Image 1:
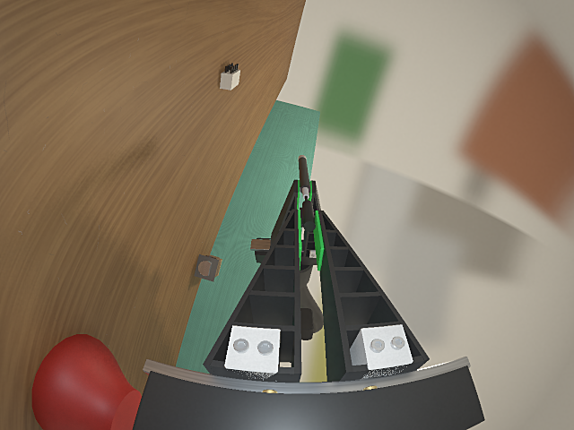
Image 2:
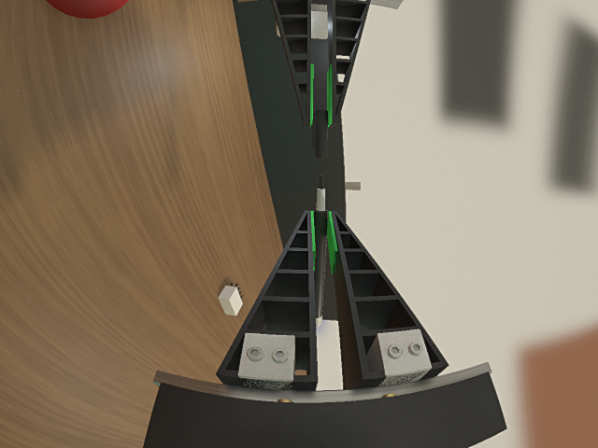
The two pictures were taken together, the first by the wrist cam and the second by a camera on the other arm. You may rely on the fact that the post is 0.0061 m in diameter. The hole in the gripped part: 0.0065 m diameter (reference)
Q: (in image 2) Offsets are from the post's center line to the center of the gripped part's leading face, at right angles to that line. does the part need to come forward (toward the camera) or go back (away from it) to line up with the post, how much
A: forward, 4.1 mm
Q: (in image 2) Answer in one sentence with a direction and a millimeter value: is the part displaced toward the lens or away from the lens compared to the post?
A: It is displaced 4.1 mm away from the lens.
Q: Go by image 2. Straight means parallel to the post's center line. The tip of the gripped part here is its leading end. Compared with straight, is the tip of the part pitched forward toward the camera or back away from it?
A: The tip is pitched forward toward the camera.
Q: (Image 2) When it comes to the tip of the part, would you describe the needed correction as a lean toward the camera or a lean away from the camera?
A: Away
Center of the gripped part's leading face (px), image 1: (307, 204)
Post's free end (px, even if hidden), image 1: (306, 202)
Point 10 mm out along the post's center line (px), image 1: (307, 208)
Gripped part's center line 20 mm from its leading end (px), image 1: (308, 216)
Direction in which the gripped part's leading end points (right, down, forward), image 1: [0.03, -0.49, 0.87]
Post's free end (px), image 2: (321, 174)
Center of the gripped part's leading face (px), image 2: (321, 158)
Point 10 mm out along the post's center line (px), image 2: (322, 159)
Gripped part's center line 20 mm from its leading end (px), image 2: (321, 129)
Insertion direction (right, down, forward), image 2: [-0.02, 0.97, 0.25]
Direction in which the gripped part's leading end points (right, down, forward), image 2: [-0.01, 0.98, 0.20]
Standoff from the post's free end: 11.3 mm
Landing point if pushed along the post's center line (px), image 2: (320, 174)
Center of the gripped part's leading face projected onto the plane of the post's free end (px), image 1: (306, 197)
